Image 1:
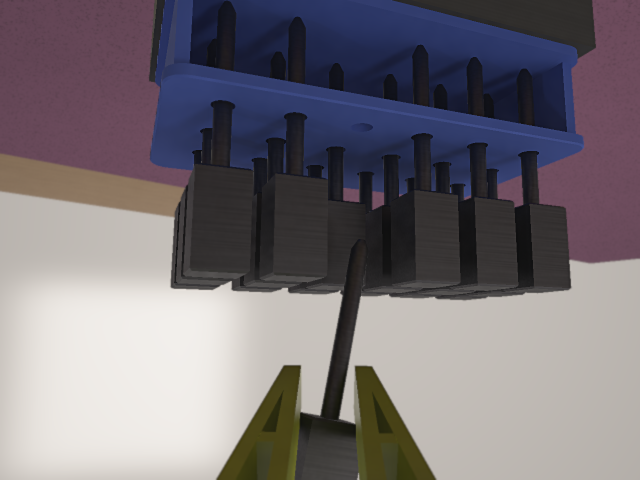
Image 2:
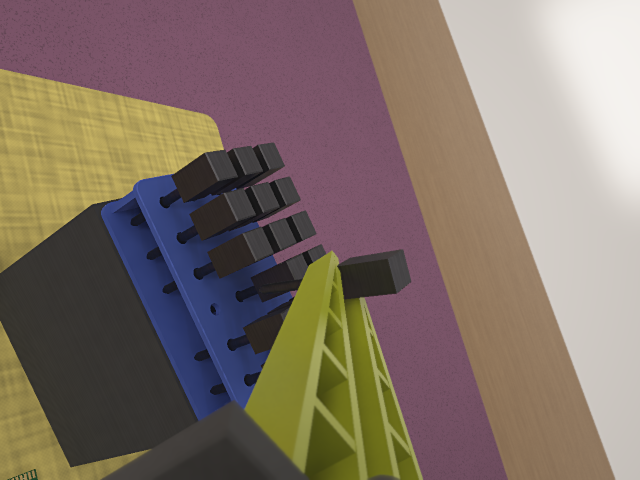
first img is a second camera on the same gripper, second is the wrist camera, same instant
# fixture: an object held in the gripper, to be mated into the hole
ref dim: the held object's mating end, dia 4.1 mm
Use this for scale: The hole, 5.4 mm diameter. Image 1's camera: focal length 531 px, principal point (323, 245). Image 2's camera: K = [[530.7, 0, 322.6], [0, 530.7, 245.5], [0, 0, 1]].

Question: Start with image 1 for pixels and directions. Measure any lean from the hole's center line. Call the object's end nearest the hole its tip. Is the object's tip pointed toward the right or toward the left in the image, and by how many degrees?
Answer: Toward the right, 10°
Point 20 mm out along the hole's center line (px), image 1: (361, 209)
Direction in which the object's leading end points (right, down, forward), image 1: [0.19, -0.95, 0.26]
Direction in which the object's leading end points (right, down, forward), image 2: [-0.81, 0.15, 0.56]

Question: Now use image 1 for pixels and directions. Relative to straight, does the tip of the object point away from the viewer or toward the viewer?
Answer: away

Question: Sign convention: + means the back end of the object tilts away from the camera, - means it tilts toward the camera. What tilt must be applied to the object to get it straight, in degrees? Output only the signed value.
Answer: +6
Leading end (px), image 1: (361, 240)
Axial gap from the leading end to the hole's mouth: 27.2 mm
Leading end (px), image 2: (260, 289)
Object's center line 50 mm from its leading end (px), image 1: (319, 470)
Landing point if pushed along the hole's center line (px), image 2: (215, 309)
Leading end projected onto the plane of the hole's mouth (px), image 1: (361, 127)
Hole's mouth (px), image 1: (361, 127)
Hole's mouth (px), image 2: (215, 309)
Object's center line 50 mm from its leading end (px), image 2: (371, 274)

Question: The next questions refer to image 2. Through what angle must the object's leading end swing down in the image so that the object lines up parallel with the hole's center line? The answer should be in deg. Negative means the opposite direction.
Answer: 12

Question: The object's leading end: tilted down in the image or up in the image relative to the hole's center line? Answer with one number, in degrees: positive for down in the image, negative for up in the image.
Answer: -12
